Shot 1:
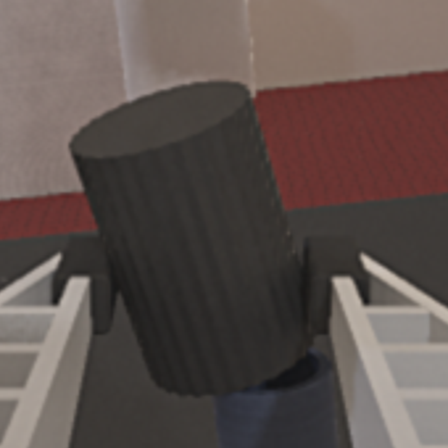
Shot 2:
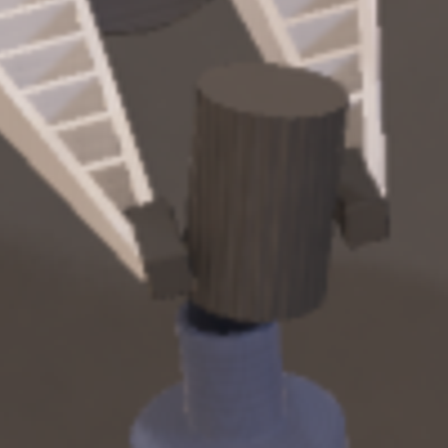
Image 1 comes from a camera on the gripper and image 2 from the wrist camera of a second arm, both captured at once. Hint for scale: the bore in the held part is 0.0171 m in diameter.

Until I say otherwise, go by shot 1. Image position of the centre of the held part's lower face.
(233, 347)
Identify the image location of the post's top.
(270, 367)
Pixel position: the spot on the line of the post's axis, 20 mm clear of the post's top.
(255, 217)
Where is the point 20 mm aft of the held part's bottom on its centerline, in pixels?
(187, 205)
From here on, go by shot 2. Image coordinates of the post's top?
(226, 311)
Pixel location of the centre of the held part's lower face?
(253, 288)
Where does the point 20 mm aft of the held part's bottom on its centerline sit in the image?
(265, 164)
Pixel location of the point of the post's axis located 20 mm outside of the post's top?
(215, 195)
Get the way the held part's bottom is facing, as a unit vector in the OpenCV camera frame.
[-0.09, 0.83, 0.55]
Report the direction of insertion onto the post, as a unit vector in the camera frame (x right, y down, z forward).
[0.07, 0.77, 0.63]
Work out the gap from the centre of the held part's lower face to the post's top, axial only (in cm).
0.33
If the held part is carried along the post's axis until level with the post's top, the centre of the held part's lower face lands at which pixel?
(254, 306)
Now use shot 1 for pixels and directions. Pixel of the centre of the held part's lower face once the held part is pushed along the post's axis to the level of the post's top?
(235, 371)
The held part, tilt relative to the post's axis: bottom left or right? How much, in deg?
10° right
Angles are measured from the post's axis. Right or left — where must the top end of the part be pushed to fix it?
It must be pushed to the right.
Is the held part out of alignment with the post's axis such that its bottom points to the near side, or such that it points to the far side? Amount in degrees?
4° to the far side
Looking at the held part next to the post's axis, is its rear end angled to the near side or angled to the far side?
near side
